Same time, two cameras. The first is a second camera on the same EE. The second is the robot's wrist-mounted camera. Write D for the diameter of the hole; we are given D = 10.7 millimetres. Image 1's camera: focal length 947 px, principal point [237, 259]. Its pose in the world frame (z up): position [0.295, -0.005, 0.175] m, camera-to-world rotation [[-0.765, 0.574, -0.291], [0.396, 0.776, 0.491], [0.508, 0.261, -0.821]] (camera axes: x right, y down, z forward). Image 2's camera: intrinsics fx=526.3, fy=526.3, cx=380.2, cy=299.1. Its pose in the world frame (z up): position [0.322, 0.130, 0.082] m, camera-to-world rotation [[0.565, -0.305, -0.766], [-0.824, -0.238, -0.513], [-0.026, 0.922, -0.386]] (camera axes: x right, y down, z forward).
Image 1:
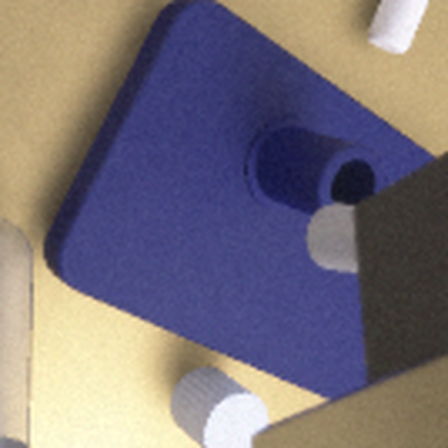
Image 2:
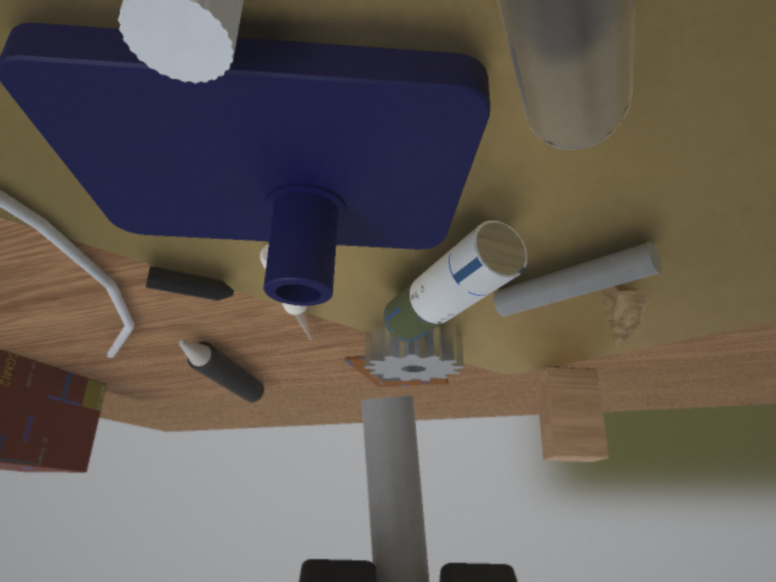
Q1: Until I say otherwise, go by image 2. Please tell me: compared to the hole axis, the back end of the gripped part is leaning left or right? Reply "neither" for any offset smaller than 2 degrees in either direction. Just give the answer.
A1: Right
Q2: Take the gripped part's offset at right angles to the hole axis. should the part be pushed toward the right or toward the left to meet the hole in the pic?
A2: toward the left
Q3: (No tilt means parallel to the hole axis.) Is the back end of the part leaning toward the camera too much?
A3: No
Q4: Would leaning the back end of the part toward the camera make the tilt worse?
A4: No
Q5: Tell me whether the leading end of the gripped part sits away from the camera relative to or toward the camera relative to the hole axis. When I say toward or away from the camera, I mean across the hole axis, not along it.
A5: Toward
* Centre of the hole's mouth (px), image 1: [353, 186]
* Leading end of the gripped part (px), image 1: [333, 237]
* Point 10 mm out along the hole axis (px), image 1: [386, 197]
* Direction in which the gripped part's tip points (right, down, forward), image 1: [-0.49, -0.06, 0.87]
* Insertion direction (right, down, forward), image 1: [-0.51, -0.26, 0.82]
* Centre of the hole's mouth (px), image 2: [298, 293]
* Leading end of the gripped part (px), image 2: [387, 398]
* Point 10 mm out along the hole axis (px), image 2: [294, 333]
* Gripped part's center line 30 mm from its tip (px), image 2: [400, 564]
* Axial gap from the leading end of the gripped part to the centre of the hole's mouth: 27 mm
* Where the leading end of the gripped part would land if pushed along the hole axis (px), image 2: [389, 275]
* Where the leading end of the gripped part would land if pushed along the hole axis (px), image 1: [246, 201]
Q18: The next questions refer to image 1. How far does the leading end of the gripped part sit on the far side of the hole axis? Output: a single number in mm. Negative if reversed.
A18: -22
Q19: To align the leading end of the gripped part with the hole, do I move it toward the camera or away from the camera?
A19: Away
